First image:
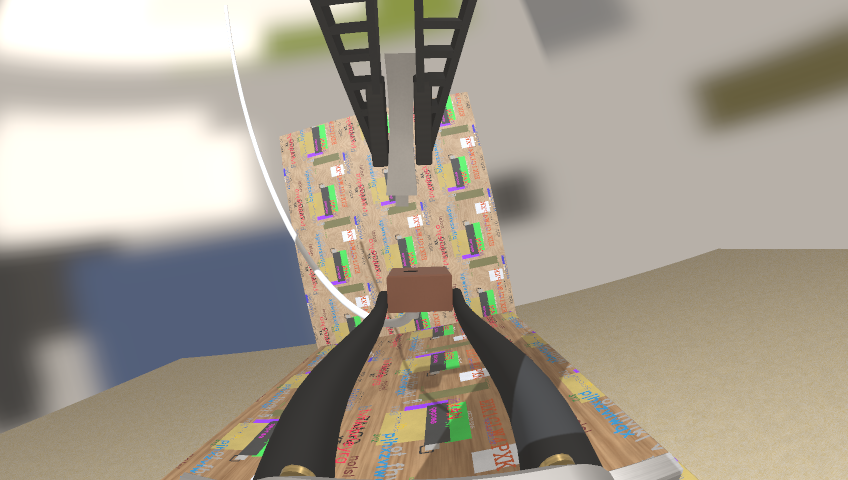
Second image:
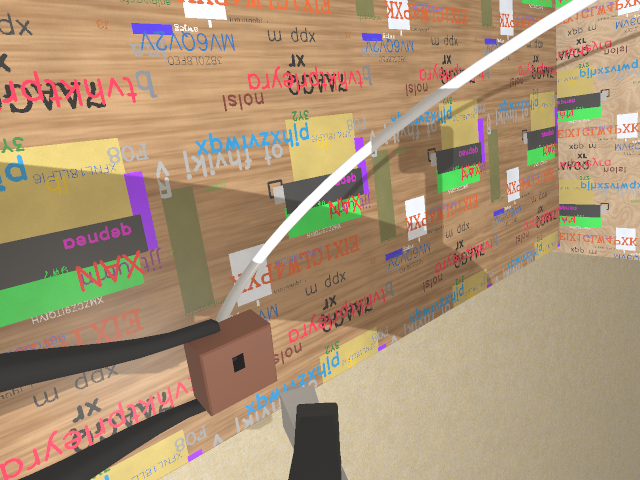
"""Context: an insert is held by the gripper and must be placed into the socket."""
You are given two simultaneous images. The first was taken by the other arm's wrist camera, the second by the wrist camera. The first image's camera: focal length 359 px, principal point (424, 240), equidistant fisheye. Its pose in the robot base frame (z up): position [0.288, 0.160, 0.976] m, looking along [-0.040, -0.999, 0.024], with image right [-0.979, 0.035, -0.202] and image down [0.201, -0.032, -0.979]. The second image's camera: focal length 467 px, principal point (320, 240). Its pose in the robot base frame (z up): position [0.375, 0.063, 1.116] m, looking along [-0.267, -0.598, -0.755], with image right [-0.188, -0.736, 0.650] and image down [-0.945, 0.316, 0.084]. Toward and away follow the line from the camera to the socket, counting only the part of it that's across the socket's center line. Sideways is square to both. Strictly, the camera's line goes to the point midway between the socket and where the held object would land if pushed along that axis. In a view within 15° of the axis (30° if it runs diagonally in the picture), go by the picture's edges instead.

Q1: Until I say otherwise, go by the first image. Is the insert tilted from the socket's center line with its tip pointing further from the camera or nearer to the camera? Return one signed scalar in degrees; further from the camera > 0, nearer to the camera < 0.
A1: +20.8

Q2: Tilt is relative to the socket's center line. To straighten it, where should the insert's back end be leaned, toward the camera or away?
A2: It should be leaned away from the camera.

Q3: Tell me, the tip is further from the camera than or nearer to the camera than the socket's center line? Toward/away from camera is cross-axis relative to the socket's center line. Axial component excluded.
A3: further

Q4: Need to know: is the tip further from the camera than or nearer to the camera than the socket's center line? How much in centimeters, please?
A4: 0.39 cm further

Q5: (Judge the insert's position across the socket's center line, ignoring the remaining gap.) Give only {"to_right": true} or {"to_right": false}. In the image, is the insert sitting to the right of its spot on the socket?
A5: {"to_right": false}

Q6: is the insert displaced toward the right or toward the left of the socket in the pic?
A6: toward the left

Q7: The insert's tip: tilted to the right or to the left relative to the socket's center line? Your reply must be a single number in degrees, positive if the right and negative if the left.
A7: -1.4

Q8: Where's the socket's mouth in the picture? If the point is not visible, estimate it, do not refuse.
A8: (410, 271)

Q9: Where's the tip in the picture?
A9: (402, 205)

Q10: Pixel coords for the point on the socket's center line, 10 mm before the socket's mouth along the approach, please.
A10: (409, 249)

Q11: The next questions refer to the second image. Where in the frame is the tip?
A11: (293, 392)

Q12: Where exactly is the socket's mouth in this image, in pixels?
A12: (238, 362)

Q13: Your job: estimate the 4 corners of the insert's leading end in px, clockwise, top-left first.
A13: (286, 387), (298, 384), (299, 397), (288, 400)

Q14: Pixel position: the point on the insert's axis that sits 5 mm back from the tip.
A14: (297, 402)

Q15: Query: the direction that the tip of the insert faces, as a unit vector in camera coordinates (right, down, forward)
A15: [-0.30, -0.37, 0.88]

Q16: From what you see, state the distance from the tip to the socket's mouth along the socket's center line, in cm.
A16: 3.05

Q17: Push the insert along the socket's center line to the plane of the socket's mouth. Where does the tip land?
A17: (246, 352)

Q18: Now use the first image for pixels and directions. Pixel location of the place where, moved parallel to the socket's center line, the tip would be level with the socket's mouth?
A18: (404, 270)
